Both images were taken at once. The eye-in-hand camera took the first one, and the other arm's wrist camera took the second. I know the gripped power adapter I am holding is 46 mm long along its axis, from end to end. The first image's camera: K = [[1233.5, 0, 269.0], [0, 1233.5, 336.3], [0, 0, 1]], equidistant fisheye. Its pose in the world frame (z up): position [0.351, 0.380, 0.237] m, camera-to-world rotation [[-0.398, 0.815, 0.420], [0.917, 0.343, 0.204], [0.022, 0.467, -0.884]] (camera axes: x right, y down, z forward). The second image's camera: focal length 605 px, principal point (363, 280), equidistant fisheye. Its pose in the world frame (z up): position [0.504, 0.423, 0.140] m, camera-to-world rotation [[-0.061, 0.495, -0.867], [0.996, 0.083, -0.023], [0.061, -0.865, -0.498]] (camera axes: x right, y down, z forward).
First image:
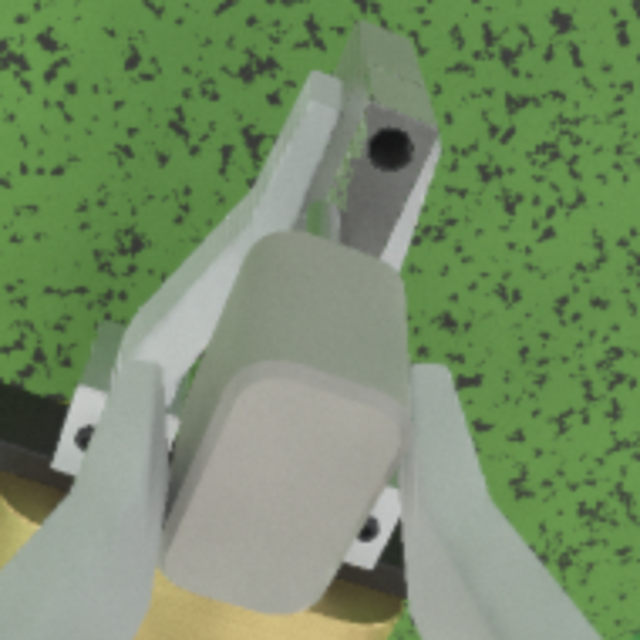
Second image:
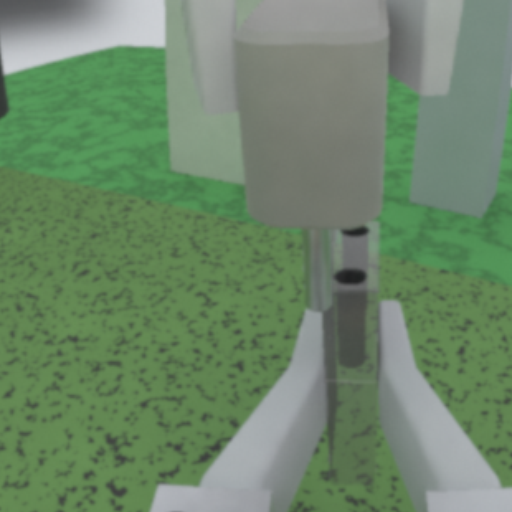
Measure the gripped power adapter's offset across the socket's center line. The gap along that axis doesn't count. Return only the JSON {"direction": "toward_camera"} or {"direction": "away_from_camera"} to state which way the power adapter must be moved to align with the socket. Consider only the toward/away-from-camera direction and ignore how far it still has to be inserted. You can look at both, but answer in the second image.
{"direction": "away_from_camera"}
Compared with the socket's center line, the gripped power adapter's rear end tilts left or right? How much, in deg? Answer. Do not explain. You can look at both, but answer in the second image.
1° right
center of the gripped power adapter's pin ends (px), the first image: (296, 271)
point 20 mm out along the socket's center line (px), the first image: (366, 275)
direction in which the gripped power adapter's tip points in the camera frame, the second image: [-0.02, 0.79, 0.61]
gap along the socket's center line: 1.5 mm
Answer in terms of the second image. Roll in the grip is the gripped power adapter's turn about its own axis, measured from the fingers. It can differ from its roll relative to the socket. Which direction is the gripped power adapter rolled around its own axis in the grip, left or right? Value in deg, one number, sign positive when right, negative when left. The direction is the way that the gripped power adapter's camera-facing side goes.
-21
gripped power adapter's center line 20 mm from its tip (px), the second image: (320, 169)
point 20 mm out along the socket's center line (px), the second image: (352, 152)
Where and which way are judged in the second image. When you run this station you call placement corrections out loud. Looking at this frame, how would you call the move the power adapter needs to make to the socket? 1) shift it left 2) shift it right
2
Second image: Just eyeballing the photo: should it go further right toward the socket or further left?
It should go further right.
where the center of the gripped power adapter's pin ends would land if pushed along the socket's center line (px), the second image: (322, 278)
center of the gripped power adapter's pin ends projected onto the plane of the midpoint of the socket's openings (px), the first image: (296, 266)
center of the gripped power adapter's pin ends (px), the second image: (322, 270)
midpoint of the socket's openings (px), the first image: (361, 213)
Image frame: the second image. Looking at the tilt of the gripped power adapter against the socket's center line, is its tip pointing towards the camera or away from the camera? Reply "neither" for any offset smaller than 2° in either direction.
away
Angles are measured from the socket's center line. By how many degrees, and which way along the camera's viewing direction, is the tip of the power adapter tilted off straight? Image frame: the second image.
7° away from the camera
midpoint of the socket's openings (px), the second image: (353, 251)
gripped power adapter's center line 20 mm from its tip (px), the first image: (289, 358)
